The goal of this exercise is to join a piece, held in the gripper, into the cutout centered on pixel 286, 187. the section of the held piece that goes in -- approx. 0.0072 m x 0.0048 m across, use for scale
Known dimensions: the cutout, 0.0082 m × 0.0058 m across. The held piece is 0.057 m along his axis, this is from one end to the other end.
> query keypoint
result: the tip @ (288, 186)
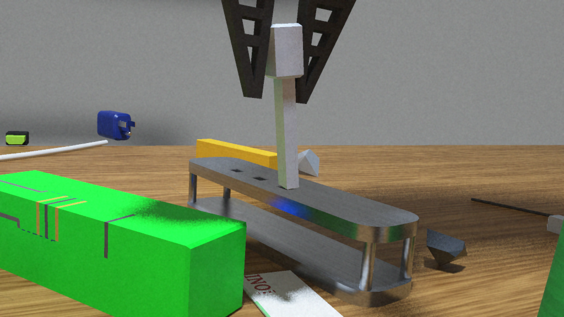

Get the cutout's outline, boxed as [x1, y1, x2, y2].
[276, 185, 295, 189]
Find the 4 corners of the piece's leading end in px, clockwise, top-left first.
(278, 184), (290, 182), (299, 187), (286, 190)
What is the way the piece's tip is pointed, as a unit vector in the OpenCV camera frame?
[0.05, 0.97, 0.26]
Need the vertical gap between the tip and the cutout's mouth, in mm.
16.3 mm
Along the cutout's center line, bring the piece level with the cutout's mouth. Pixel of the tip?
(285, 229)
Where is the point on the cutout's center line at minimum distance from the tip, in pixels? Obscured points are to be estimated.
(288, 155)
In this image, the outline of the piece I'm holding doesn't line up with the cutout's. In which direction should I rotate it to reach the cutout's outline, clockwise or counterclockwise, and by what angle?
Counterclockwise, 13°.
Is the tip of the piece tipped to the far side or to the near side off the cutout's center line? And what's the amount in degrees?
Far side, 6°
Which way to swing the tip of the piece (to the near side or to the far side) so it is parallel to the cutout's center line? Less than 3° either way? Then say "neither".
Near side
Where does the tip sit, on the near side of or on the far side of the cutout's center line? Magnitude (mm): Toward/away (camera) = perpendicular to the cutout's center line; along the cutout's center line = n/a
Hard to tell from this view: probably between 72.0 mm to the near side and 62.0 mm to the near side. A closer look or another angle would help.
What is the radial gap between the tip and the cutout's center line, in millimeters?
69.2 mm
